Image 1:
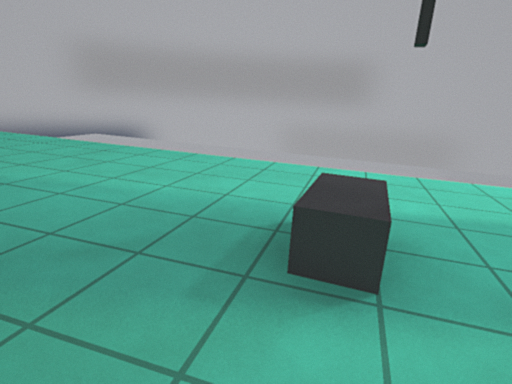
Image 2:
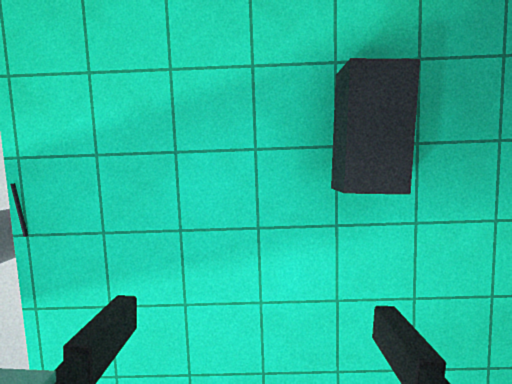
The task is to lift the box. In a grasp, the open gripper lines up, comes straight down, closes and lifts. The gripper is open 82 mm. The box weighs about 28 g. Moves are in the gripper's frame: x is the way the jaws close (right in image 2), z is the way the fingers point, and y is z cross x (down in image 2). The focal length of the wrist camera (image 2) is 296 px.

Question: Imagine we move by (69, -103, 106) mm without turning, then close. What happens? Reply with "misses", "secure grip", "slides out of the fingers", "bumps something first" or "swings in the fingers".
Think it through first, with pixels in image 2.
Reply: Open fingertips: (305, 88) and (429, 92)
Their height above the table: 13 mm
Way in: clear.
The fingers overlap it by 21 mm from their tips.
Width at the pads: 40 mm
Once gripped, the pads press on it head-on.
Weight: about 28 g
Center of mass: (370, 130), 27 mm horizontally from the middle of where it's gripped
The pads can hold that.
Answer: secure grip
